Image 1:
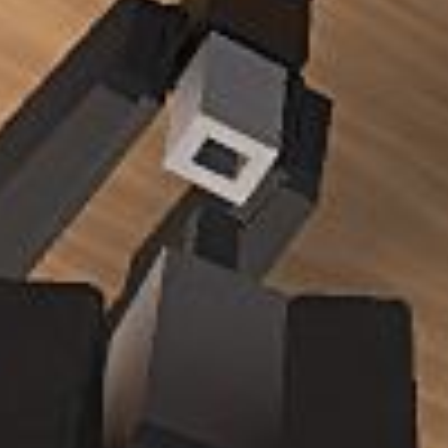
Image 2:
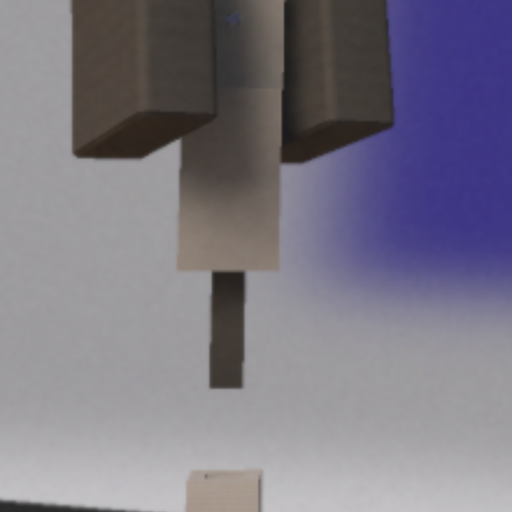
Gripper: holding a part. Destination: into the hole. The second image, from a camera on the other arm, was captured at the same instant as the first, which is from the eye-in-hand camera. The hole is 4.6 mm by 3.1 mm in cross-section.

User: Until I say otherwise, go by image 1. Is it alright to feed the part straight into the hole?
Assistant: No. Twist the part 3 degrees clockwise, as seen from its rear end. Then slide it straight in.
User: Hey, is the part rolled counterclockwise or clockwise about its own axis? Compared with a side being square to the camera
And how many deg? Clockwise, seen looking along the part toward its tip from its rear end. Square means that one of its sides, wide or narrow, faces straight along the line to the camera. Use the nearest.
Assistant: Unclear from this view: somewhere between 25 degrees clockwise and 4 degrees counterclockwise. I'd look again from closer, or from another side.
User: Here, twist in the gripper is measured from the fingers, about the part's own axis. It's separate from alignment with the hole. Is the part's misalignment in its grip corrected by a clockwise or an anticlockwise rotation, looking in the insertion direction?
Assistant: Anticlockwise
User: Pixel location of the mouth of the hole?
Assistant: (220, 159)
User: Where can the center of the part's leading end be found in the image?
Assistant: (214, 221)
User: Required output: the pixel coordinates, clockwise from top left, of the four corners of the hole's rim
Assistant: (207, 136), (251, 158), (234, 182), (190, 161)
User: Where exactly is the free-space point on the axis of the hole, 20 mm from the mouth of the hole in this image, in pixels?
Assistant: (203, 290)
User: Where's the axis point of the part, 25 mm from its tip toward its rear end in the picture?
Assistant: (194, 406)
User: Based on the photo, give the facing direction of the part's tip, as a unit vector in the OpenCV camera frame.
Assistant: [-0.03, -0.49, 0.87]
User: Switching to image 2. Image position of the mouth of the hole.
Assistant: (224, 475)
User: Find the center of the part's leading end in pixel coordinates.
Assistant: (226, 387)
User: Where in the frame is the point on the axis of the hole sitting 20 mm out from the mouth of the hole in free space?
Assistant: (226, 302)
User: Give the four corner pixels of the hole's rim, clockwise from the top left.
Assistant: (206, 473), (244, 472), (243, 477), (203, 478)
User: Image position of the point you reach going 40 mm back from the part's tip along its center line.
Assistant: (233, 53)
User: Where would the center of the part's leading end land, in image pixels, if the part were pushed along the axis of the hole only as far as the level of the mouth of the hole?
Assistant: (225, 475)
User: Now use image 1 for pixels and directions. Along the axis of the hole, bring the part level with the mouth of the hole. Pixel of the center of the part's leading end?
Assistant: (222, 158)
